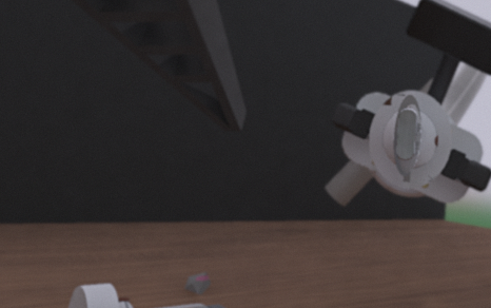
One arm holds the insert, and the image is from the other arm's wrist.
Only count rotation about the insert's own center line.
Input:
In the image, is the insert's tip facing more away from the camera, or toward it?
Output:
toward
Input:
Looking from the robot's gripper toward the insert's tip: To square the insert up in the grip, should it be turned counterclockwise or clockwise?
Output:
counterclockwise
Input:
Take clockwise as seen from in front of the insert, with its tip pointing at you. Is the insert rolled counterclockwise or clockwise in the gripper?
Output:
counterclockwise
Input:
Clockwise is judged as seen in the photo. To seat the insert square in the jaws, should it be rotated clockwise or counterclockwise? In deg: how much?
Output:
clockwise, 20 degrees
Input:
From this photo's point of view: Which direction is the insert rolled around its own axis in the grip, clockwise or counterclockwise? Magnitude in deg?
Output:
counterclockwise, 20 degrees
